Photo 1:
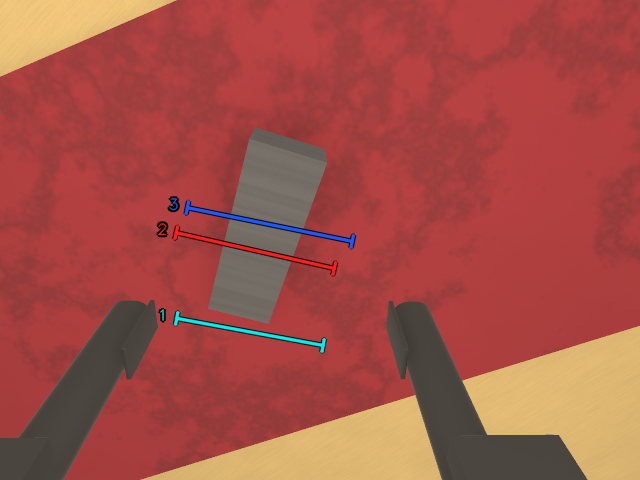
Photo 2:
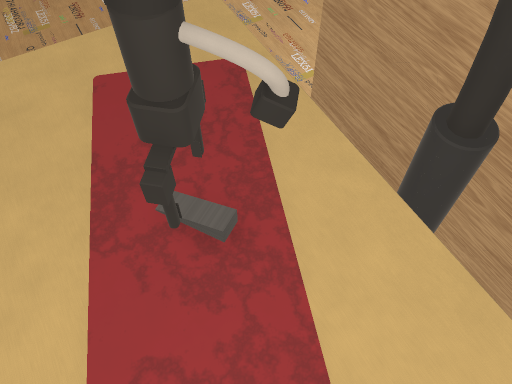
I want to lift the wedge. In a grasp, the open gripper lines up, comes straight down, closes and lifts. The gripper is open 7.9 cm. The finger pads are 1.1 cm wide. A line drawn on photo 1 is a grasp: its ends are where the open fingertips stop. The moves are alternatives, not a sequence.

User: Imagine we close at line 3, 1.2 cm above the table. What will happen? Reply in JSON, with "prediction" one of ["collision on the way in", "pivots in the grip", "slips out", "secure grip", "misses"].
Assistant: {"prediction": "secure grip"}

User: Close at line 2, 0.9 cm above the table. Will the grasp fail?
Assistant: No.
